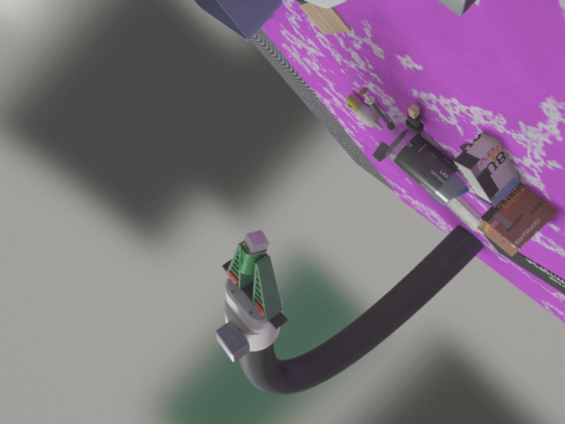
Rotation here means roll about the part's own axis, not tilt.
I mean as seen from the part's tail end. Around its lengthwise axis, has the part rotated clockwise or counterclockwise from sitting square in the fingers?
Counterclockwise
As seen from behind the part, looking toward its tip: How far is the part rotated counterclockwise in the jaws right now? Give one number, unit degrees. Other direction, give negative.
14
